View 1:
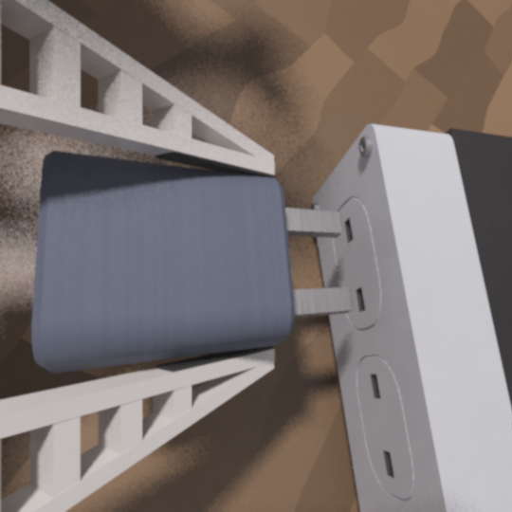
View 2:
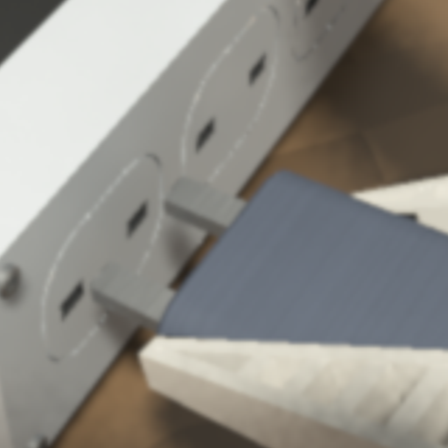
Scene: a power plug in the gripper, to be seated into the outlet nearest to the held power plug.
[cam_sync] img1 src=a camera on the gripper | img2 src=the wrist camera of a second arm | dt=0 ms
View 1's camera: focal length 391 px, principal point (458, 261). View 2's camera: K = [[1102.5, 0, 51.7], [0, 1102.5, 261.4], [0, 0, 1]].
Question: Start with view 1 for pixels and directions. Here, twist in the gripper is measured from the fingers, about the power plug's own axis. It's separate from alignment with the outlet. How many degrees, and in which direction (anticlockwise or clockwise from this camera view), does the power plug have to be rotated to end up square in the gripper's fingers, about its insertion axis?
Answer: 18°, clockwise
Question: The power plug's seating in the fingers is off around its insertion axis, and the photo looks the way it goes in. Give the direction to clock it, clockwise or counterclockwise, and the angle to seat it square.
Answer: clockwise, 18°
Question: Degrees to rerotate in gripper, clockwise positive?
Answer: +18°
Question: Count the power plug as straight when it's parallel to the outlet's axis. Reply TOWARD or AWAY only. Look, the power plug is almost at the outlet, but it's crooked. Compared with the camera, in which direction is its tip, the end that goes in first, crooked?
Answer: AWAY
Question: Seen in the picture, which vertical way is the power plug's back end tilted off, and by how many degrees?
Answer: Up, 5°
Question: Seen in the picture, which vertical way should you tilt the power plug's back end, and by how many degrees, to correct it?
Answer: Down, 5°
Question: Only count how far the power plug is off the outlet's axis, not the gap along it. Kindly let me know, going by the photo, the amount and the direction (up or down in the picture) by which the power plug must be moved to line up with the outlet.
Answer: Down, 1.1 mm
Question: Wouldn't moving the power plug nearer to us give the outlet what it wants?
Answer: No
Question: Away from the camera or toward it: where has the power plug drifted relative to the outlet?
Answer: Toward it
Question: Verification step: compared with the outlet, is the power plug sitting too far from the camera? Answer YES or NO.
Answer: NO
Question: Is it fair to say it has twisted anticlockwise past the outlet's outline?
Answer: Yes
